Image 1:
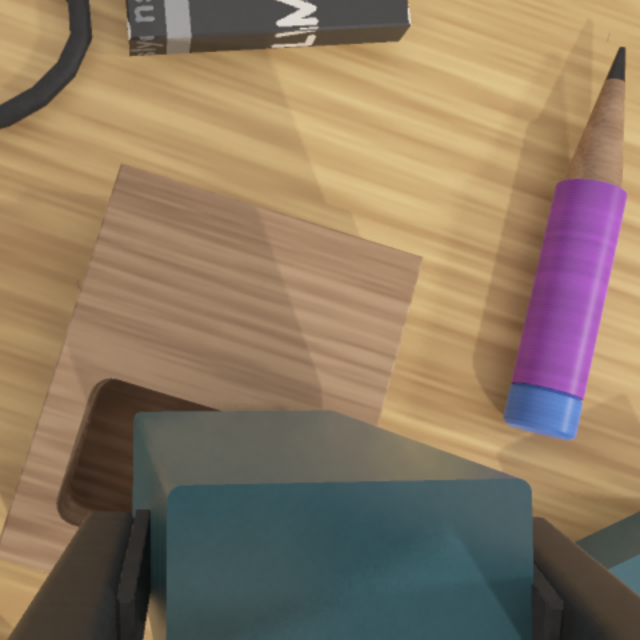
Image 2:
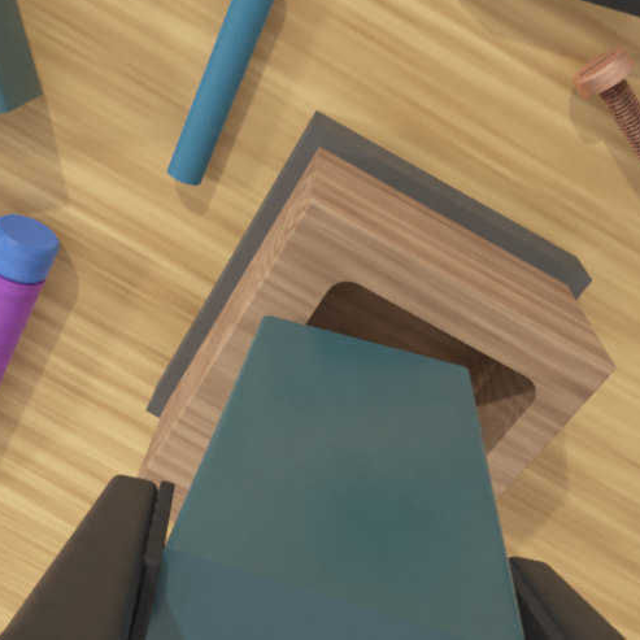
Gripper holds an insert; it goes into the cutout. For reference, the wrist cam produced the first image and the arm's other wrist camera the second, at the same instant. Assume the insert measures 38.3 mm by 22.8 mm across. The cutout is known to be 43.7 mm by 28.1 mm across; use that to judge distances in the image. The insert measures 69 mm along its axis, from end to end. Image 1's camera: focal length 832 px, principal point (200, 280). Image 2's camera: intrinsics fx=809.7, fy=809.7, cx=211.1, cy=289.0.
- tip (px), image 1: (237, 473)
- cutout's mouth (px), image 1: (184, 478)
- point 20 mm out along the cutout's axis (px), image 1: (190, 492)
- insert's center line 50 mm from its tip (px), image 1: (307, 545)
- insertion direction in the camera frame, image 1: [-0.06, 0.12, 0.99]
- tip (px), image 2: (349, 395)
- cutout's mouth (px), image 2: (400, 387)
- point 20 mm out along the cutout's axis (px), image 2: (406, 448)
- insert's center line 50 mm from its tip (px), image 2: (329, 568)
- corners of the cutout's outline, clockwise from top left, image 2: (338, 273), (545, 387), (456, 491), (263, 387)
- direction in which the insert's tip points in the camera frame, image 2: [0.21, -0.32, 0.92]
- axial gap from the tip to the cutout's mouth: 5.1 mm
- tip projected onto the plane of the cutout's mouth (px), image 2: (349, 381)
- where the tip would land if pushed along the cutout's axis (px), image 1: (234, 470)
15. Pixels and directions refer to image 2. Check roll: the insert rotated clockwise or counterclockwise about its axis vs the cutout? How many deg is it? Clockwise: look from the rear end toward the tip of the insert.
counterclockwise, 17 degrees
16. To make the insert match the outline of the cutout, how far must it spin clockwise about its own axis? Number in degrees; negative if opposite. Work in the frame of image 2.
17
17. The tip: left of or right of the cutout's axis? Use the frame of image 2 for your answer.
left
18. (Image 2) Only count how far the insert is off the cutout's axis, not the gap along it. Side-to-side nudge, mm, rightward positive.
9.5 mm
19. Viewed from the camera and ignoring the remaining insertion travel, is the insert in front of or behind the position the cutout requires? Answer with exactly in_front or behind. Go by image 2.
in_front
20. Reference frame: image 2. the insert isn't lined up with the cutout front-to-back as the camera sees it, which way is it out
forward, toward the camera
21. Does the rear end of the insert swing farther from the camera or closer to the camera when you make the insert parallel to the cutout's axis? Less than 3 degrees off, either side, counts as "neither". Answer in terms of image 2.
farther
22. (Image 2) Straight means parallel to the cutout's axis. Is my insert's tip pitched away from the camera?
Yes.
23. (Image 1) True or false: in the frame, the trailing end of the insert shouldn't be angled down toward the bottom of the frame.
True
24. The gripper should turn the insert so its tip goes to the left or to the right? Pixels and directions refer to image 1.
So the tip goes to the right.
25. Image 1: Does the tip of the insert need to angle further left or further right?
Further right
